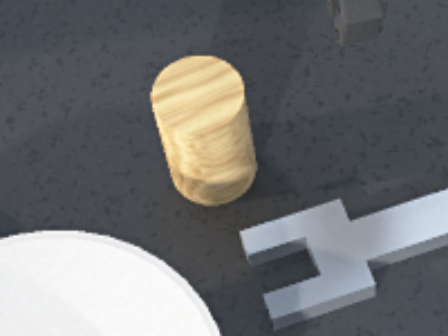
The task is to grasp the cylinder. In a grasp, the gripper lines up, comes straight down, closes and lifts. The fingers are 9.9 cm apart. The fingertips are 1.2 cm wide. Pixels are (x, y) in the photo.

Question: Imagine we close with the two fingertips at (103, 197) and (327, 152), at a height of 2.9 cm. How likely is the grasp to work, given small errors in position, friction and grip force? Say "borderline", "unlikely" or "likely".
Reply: unlikely
